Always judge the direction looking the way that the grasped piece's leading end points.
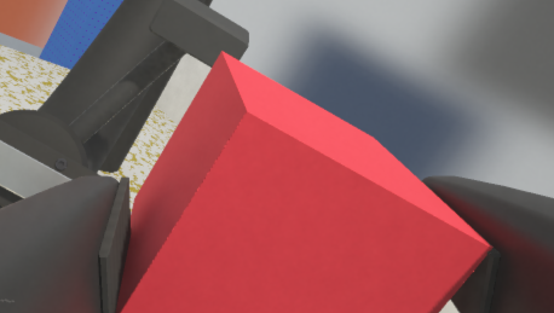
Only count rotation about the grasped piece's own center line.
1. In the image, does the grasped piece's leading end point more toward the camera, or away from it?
away
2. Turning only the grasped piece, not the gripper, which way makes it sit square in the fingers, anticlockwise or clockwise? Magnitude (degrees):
anticlockwise, 30°
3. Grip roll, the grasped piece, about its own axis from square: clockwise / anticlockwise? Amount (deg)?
clockwise, 30°
